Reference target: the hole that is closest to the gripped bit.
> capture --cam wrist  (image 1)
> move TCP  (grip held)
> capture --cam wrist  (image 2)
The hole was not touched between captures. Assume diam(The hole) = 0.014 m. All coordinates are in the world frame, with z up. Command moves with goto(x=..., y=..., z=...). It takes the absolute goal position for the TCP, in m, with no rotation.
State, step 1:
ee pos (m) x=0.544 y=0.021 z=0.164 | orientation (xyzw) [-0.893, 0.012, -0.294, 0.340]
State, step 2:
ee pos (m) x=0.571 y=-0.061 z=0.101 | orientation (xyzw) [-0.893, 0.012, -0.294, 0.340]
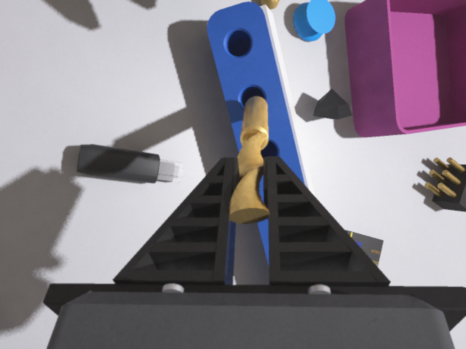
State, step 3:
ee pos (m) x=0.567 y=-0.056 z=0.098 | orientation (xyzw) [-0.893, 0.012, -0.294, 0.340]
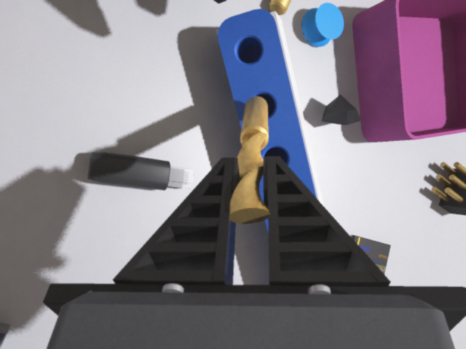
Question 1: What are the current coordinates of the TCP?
x=0.567 y=-0.056 z=0.098

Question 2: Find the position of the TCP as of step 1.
x=0.544 y=0.021 z=0.164

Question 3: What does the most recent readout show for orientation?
[-0.893, 0.012, -0.294, 0.340]
